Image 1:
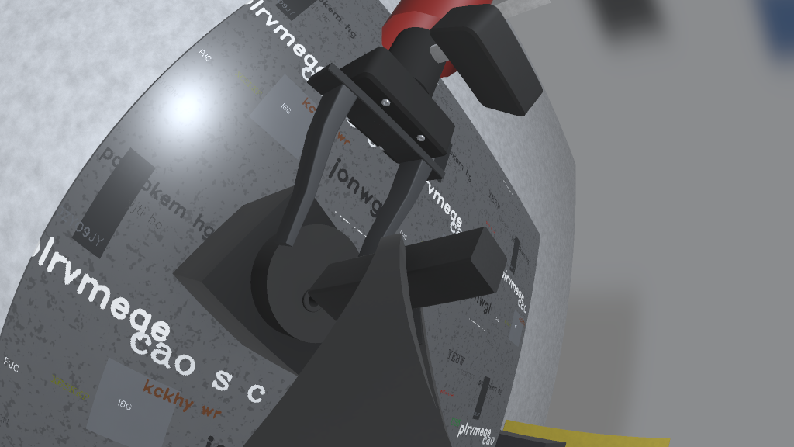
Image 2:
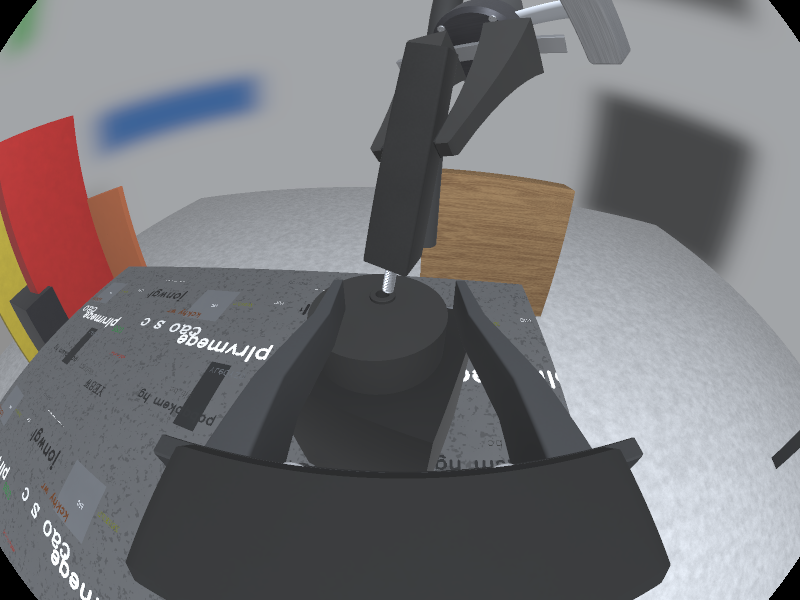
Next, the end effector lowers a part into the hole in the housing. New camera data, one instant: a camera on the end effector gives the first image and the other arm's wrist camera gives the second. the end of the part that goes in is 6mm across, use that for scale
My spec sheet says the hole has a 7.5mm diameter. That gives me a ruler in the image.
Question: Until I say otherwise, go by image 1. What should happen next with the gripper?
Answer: Swing the part's back end 8° toward the bottom of the picture and 7° to the far side, pivoting on its tip. Move the part 3.3 mm toward the bottom of the picture and 2.3 mm to the far side. Then slide it straight in.
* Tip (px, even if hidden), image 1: (315, 294)
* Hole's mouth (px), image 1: (314, 300)
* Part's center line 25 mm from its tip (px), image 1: (339, 290)
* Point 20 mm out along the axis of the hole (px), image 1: (335, 303)
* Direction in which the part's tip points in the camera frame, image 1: [-0.66, 0.26, 0.71]
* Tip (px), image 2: (387, 289)
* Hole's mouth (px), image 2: (382, 293)
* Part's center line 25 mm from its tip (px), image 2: (395, 248)
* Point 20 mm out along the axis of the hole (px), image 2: (381, 259)
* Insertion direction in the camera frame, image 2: [-0.01, 0.82, 0.57]
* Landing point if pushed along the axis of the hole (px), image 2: (387, 296)
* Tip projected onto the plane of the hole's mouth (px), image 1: (311, 294)
